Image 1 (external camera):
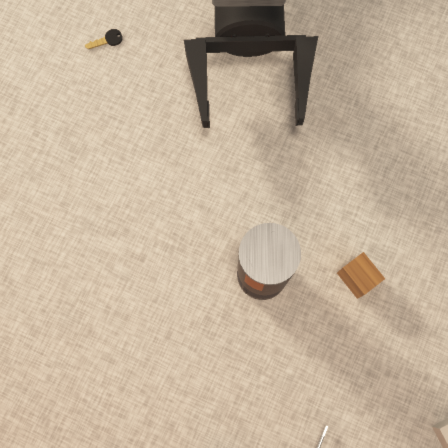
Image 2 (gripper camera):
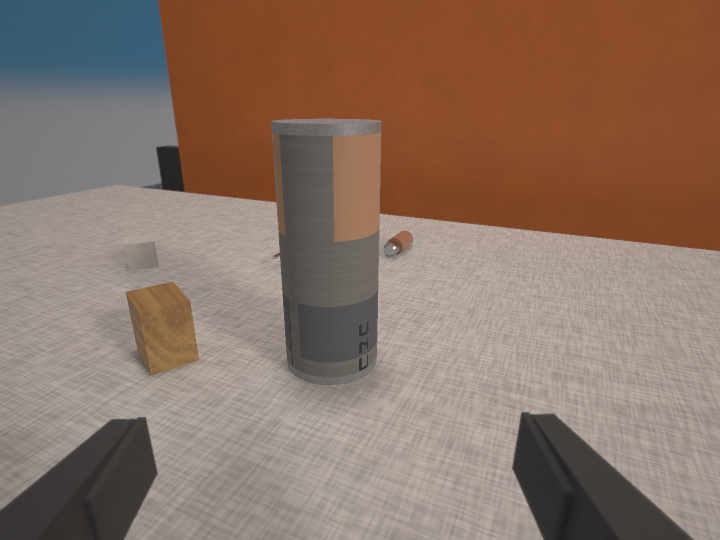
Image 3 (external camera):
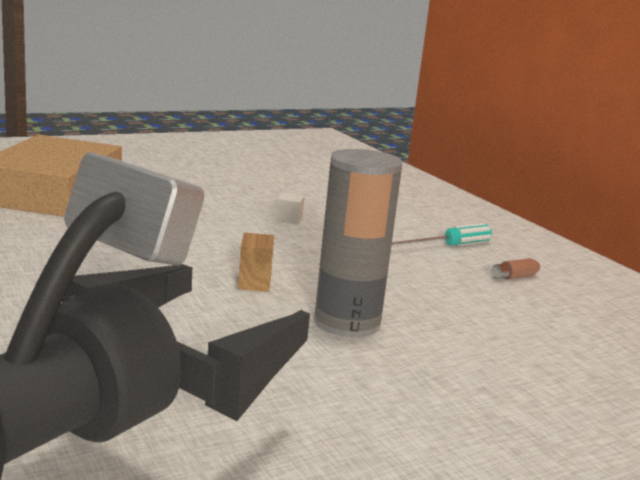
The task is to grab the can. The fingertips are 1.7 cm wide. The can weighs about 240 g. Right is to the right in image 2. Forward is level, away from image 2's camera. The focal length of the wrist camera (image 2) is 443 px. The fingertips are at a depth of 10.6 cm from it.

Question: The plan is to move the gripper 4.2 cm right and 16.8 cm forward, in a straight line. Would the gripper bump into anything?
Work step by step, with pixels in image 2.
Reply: Path of the gripper's tip: [335, 442] to [420, 238]
Height above the table: 6.7 cm to 6.7 cm
After 12.1 cm, a finger hits the can at [317, 253].
Answer: Yes.

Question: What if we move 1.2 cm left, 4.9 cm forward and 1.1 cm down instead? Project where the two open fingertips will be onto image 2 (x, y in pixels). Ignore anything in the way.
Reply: [183, 368] and [431, 365]

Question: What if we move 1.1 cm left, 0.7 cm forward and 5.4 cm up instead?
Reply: [72, 214] and [488, 213]
